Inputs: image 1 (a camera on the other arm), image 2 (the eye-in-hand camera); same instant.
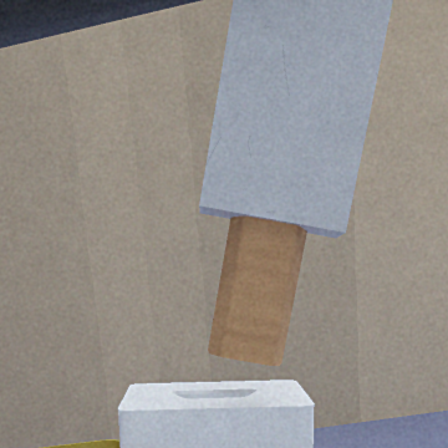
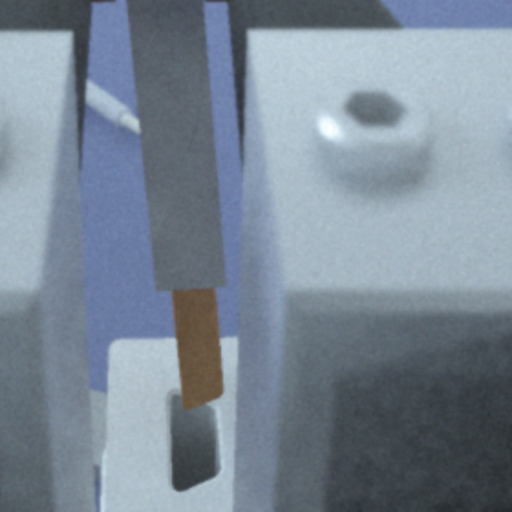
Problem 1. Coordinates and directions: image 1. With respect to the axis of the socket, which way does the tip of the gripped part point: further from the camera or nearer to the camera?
Nearer
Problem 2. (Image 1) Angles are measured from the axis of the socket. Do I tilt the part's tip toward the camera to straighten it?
No.
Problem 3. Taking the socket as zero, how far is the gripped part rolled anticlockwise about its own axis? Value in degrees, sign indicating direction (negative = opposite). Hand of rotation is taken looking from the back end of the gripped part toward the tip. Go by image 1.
-1
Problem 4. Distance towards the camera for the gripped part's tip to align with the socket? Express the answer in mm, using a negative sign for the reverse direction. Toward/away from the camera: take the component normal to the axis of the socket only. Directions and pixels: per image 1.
-0.9
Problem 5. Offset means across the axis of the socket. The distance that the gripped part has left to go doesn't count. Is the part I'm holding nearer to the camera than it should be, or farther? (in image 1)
It's nearer than it should be.
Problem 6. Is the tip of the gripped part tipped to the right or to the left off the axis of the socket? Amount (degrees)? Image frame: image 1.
11° left
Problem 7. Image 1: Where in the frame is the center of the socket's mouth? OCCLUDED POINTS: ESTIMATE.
(214, 393)
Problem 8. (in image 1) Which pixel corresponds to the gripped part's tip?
(244, 360)
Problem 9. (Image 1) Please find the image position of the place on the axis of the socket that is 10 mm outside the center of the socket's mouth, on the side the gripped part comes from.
(213, 324)
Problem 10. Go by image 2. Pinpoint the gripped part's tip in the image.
(202, 374)
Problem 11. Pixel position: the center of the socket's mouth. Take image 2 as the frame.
(194, 438)
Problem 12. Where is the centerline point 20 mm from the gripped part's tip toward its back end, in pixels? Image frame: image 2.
(188, 222)
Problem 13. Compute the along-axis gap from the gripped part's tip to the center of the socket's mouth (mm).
4.9
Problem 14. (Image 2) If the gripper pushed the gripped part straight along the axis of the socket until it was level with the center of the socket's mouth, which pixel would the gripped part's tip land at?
(201, 402)
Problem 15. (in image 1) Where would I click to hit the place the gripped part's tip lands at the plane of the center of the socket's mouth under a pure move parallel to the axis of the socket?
(245, 394)
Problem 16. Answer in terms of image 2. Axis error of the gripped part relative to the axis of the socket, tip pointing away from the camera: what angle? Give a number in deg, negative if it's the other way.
-11
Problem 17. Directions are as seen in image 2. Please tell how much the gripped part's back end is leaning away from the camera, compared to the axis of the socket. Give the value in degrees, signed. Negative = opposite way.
11
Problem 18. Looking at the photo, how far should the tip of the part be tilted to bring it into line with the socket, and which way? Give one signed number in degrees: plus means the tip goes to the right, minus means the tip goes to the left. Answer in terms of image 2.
-5°
